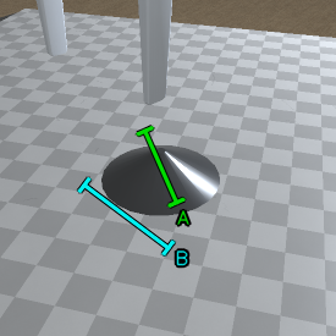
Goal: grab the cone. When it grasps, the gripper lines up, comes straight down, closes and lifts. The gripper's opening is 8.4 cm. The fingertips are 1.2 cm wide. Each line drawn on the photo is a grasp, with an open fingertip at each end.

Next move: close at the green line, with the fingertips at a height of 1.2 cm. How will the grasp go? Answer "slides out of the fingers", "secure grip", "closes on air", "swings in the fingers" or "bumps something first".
slides out of the fingers
